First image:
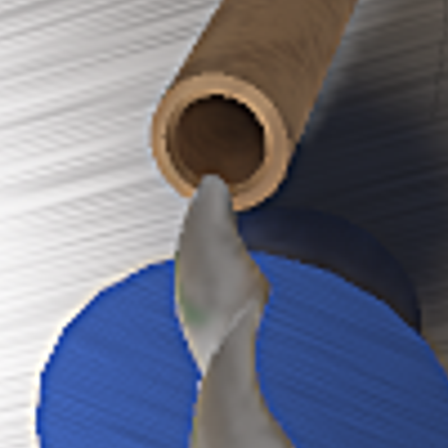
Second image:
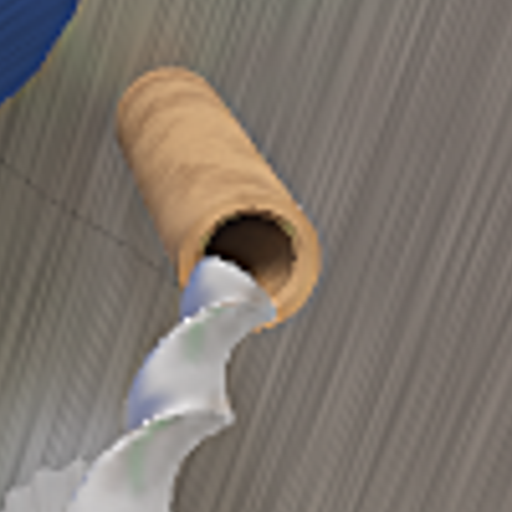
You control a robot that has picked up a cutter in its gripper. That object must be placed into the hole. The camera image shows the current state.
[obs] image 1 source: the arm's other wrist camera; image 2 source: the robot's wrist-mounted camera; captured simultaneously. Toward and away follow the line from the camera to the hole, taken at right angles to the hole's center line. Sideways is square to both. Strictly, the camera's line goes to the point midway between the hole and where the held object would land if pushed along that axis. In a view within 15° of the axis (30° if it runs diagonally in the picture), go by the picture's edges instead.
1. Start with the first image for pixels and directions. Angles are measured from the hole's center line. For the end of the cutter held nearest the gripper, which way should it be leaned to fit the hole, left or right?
left
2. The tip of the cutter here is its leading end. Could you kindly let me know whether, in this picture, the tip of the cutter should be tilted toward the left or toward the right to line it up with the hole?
The tip should be tilted toward the right.
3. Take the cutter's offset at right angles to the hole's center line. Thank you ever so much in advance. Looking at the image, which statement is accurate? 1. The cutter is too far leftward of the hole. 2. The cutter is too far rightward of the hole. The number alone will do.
2
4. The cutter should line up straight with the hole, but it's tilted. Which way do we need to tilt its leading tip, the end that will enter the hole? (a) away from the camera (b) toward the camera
a
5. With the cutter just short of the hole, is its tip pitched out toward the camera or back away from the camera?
Out toward the camera
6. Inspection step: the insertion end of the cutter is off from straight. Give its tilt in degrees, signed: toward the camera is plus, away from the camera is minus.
4°
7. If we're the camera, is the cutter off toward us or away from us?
away from us
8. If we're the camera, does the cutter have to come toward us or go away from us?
toward us
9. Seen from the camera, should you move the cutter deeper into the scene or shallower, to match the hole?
Shallower
